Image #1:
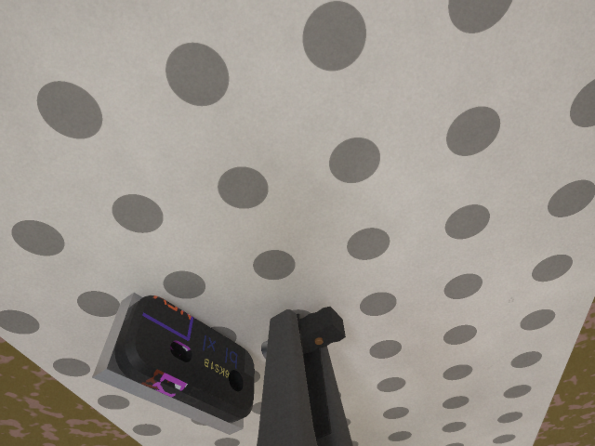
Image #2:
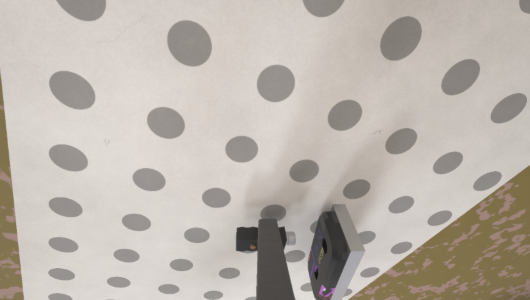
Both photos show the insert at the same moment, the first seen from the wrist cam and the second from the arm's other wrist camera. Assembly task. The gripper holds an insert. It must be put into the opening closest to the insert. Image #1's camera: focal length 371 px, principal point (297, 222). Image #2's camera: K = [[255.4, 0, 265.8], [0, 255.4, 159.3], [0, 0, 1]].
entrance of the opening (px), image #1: (236, 380)
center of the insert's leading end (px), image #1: (266, 351)
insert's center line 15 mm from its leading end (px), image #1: (304, 335)
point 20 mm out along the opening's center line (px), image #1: (282, 357)
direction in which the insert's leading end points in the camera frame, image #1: [-0.84, 0.45, 0.31]
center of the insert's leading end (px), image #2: (294, 238)
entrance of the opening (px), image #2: (324, 245)
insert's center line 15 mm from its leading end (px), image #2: (262, 238)
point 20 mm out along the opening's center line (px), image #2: (281, 247)
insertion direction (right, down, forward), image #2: [1.00, -0.02, 0.09]
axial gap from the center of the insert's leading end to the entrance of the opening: 13 mm
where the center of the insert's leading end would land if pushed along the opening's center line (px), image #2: (321, 237)
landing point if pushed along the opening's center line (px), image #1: (236, 366)

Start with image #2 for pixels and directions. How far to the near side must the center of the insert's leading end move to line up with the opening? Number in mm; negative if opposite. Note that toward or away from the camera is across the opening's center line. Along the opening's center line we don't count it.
3

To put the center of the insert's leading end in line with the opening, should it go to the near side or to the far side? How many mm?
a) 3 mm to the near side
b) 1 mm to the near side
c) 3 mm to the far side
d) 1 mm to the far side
a

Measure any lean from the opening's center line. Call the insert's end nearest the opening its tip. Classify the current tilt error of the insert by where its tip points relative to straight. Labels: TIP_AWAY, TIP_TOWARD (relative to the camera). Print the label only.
TIP_AWAY

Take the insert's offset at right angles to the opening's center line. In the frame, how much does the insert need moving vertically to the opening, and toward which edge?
4 mm, toward the bottom edge

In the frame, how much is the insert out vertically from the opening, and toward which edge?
4 mm, toward the top edge

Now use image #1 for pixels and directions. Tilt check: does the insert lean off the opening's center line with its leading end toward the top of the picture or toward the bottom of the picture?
up
